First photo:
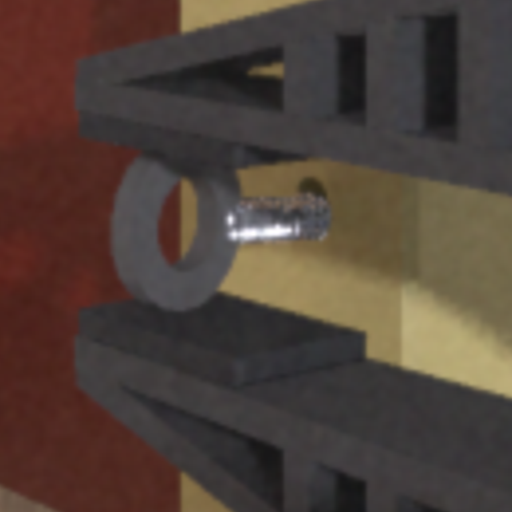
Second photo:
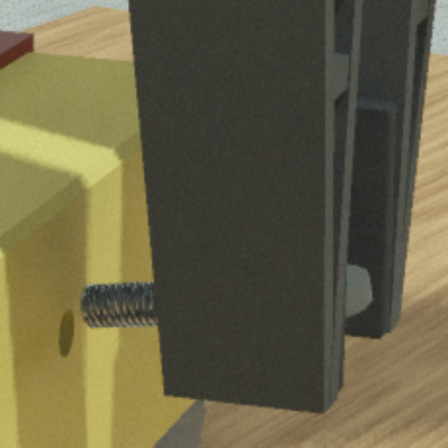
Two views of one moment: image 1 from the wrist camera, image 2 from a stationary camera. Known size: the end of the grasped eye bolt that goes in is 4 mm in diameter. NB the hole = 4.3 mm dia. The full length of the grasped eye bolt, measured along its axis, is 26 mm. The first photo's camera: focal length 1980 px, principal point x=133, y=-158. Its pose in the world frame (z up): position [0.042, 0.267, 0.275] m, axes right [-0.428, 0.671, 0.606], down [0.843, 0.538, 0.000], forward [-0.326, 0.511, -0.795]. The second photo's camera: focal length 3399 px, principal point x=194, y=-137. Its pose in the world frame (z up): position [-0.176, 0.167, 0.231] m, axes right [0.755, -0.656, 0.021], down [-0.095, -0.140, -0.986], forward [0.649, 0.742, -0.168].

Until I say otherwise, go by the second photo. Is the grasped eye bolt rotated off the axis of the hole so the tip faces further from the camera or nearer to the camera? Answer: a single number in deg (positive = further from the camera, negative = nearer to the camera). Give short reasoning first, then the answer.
If it were straight, the grasped eye bolt would be seen about 73° from end-on
It's seen about 63° from end-on
Its tail end leans 73 - 63 = 10° nearer to the camera, so its tip points further from the camera
Answer: +10
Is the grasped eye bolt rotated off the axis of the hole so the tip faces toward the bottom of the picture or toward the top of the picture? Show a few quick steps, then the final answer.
Tip at x=89, y=306
20 mm back along its center line: x=300, y=298
If it were straight, that would be at x=311, y=330
The difference has a component of 30.1 px toward the top of the picture
At about 11.85 px/mm, that's 30.1 / 11.85 = 2.5 mm
Its tail end leans asin(2.5 / 20) = 7° that way, so its tip points toward the bottom of the picture
Answer: down
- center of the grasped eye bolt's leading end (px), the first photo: x=315, y=217
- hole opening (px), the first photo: x=311, y=200
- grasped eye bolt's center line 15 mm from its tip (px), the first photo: x=207, y=221
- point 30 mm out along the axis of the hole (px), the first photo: x=41, y=240
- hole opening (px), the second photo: x=66, y=332
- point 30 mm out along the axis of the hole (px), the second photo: x=402, y=370
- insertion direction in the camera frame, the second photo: [-0.96, -0.07, 0.28]
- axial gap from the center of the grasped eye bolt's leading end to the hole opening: 1.7 mm
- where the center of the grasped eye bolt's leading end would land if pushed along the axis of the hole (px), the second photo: x=71, y=304
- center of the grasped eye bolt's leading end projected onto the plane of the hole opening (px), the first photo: x=329, y=215
